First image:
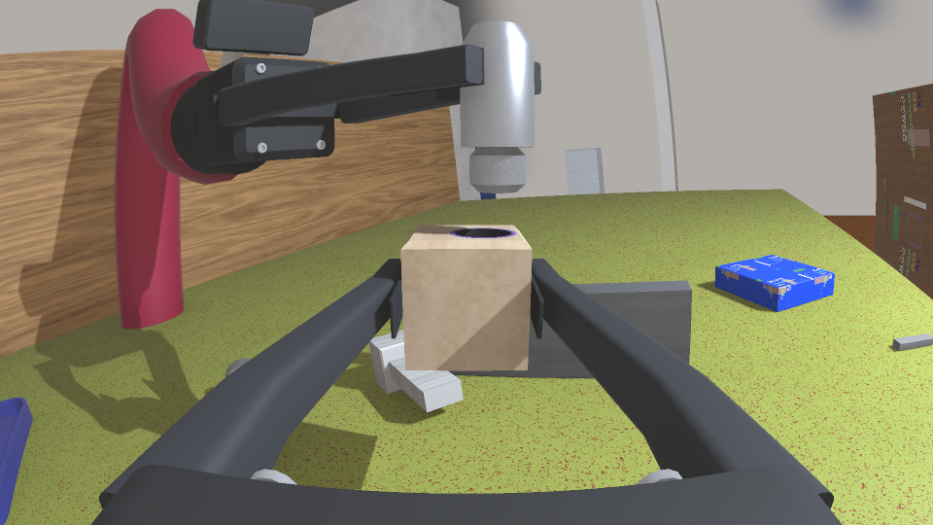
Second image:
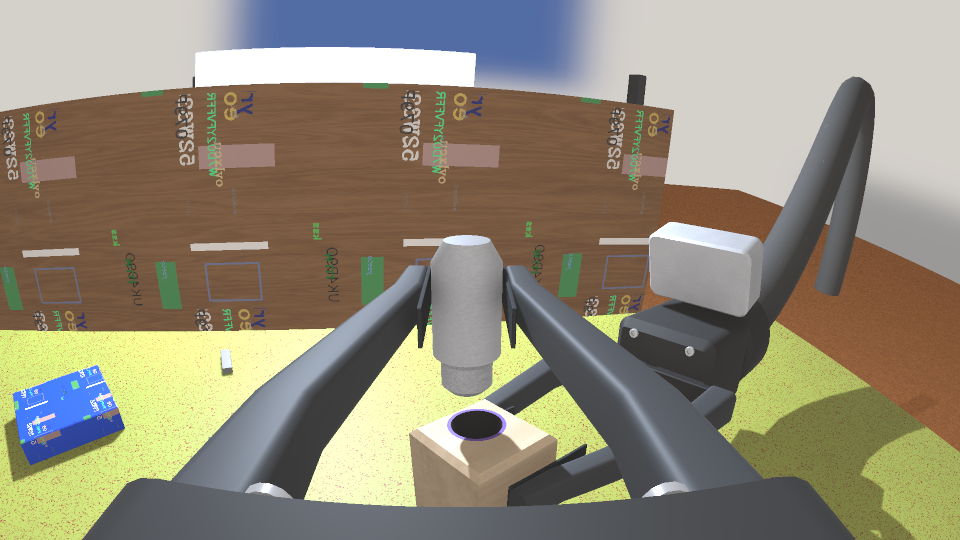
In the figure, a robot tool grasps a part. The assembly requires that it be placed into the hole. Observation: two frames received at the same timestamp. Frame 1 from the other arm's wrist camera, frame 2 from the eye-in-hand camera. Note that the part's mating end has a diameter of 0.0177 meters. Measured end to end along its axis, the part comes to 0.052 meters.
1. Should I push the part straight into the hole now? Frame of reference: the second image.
Not yet. Move the part 3.2 mm right and 3.4 mm towards the camera. Then slide it straight in.
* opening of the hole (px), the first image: (482, 232)
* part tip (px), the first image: (497, 191)
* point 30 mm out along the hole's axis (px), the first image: (483, 137)
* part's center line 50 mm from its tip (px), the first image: (496, 34)
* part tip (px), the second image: (466, 388)
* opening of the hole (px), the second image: (476, 424)
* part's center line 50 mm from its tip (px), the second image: (466, 247)
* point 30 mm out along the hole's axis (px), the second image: (475, 348)
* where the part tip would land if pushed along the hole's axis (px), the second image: (467, 419)
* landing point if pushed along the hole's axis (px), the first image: (497, 232)
